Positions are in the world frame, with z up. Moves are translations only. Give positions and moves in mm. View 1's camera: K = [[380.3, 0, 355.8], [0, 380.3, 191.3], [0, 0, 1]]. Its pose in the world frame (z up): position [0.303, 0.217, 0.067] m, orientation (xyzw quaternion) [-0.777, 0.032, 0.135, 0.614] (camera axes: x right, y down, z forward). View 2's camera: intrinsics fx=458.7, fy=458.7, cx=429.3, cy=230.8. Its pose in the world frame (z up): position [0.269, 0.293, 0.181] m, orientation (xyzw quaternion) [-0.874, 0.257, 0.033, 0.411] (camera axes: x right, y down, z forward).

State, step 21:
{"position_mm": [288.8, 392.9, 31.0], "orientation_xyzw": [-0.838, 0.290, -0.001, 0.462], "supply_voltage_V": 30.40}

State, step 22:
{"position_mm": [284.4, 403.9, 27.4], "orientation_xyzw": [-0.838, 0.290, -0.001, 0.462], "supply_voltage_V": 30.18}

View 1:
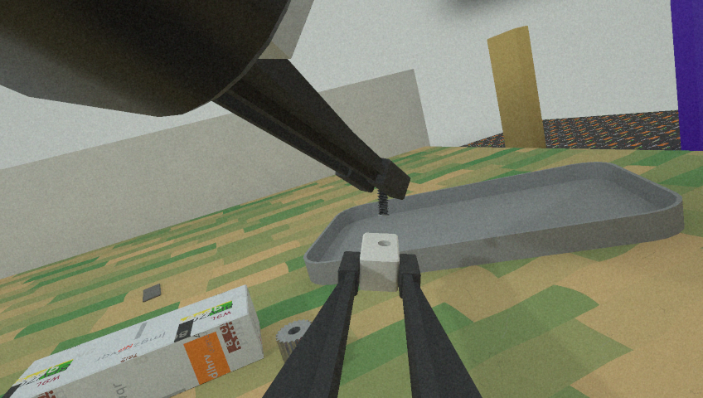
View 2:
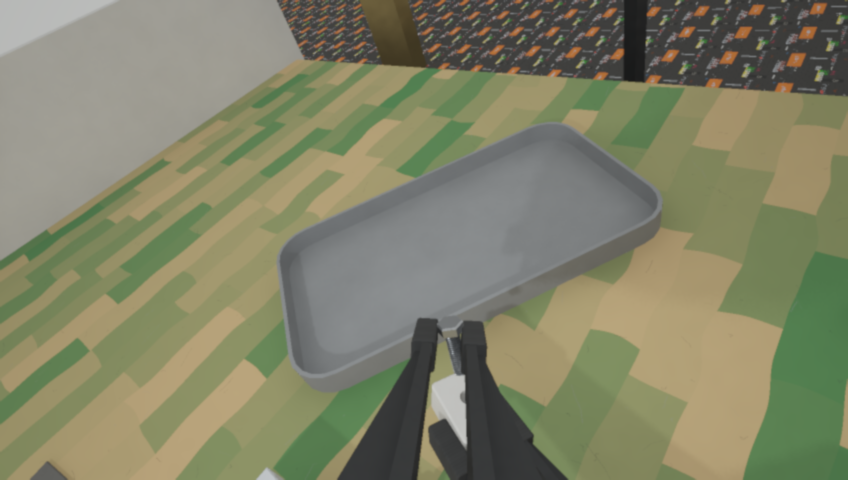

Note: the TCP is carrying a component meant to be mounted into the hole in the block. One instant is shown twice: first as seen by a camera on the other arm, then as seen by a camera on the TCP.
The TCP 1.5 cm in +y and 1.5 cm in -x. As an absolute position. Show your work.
Now at [284.4, 403.9, 27.4]
Move by [-15.0, 15.0, 0.0]
x: 284.4 - 15.0 = 269.4
y: 403.9 + 15.0 = 418.9
z: 27.4 + 0.0 = 27.4
=> [269.4, 418.9, 27.4]
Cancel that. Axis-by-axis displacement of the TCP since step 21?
[-4.4, 11.0, -3.6]
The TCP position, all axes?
[284.4, 403.9, 27.4]
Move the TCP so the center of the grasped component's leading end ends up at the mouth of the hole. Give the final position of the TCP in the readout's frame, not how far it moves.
[282.1, 399.8, 14.8]
